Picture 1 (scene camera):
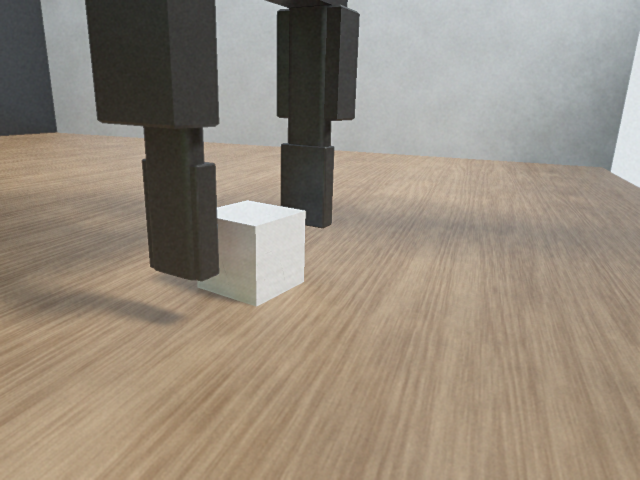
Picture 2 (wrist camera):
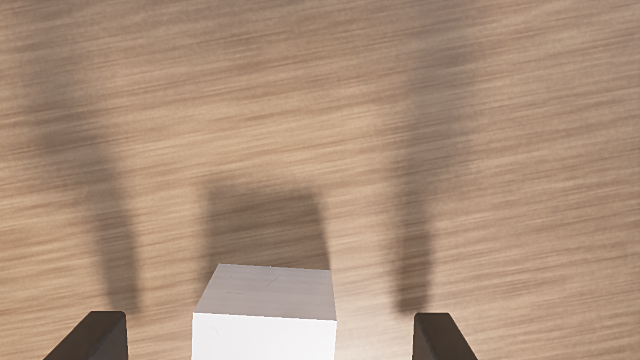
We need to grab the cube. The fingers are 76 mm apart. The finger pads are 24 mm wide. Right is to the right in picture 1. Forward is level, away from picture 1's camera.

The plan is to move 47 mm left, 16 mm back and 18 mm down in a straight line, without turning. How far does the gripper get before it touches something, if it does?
About 31 mm
